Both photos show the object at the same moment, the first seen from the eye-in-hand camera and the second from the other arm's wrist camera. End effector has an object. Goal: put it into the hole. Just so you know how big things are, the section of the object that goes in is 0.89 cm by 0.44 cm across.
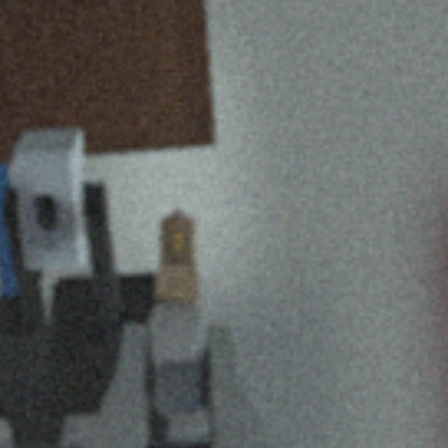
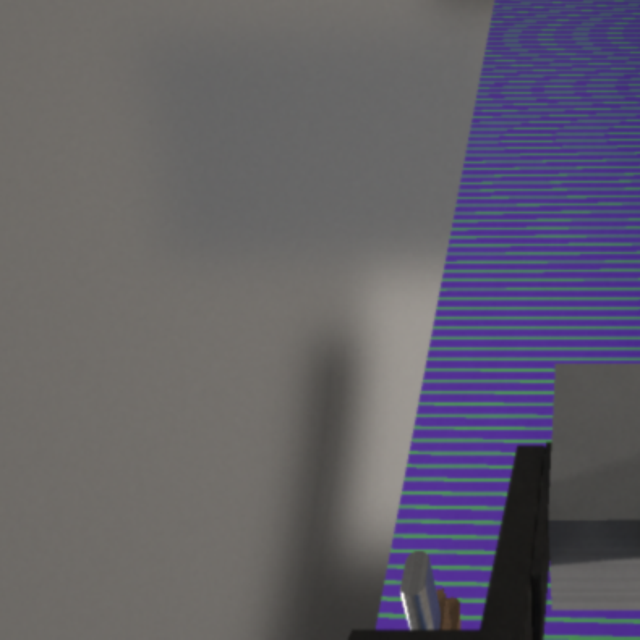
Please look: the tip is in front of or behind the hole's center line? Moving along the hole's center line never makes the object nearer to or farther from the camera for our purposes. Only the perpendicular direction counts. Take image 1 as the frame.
In front
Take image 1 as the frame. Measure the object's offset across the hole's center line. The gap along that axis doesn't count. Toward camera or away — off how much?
6.7 mm toward the camera.
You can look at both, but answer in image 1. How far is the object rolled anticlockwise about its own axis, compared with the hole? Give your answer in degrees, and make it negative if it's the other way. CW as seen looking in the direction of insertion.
-3
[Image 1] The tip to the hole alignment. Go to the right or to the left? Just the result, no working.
Left
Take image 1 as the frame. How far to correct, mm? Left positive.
32.3 mm
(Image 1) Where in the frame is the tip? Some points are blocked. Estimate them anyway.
[177, 226]
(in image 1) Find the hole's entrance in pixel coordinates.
[46, 213]
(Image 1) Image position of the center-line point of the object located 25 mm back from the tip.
[177, 264]
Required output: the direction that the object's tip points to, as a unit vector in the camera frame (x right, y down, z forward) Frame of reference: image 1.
[0.00, -0.39, 0.92]
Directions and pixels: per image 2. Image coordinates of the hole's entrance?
[603, 525]
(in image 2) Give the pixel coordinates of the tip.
[415, 572]
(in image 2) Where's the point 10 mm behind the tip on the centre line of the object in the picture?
[422, 604]
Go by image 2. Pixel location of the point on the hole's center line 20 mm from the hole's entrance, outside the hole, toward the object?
[601, 593]
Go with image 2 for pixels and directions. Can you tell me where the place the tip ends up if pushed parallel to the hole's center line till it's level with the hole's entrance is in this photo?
[406, 533]
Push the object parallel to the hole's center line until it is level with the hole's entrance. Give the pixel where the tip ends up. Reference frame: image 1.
[177, 212]
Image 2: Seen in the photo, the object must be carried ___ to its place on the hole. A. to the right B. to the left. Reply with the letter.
A
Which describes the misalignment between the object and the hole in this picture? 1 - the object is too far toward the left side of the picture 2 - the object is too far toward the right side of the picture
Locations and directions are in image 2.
1
